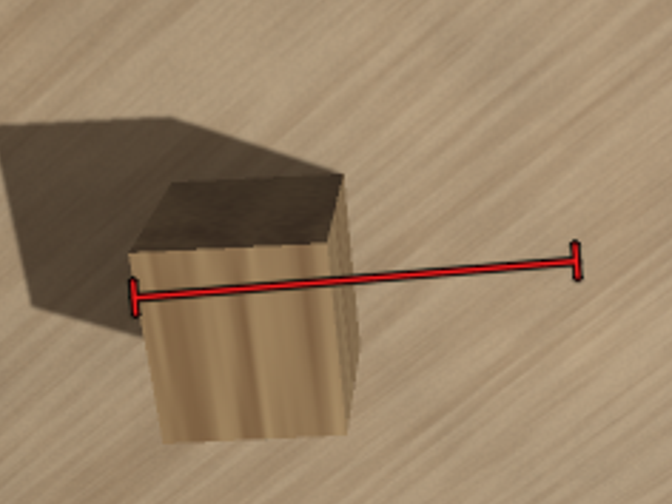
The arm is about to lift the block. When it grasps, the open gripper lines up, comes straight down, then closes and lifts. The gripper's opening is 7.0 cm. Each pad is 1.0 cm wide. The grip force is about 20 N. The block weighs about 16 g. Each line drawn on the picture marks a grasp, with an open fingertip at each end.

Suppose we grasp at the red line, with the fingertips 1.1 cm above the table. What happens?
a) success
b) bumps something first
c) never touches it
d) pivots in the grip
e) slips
a
